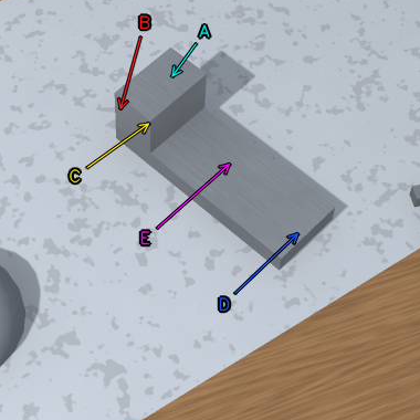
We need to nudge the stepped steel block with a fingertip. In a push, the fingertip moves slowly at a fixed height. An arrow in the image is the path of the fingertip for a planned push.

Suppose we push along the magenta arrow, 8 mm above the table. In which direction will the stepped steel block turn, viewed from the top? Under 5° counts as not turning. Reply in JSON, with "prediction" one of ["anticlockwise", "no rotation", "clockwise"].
{"prediction": "anticlockwise"}
